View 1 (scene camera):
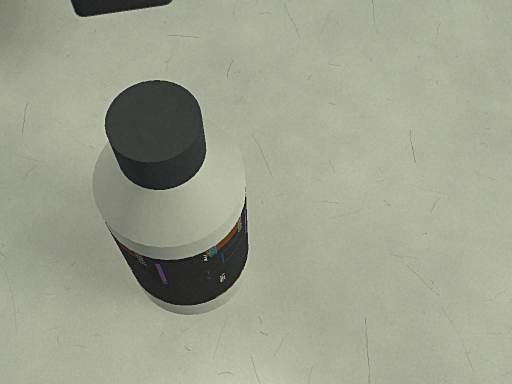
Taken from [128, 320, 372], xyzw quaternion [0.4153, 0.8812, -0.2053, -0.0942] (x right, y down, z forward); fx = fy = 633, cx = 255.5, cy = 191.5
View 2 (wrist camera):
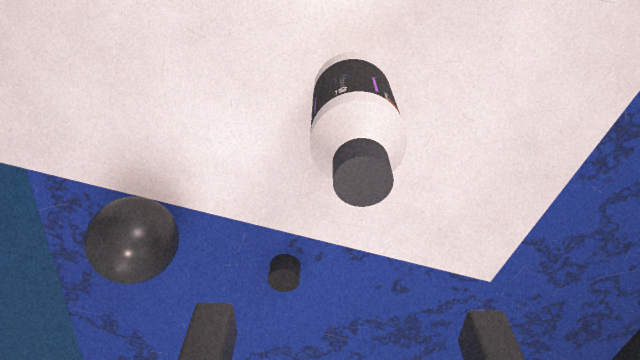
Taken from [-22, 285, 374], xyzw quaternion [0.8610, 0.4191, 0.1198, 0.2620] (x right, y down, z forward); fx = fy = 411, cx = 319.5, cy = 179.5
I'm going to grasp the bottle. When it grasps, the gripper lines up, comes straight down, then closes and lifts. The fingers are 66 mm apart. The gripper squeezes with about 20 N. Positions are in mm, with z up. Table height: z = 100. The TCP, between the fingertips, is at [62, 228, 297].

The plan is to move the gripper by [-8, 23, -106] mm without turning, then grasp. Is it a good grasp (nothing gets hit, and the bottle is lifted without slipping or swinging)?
No
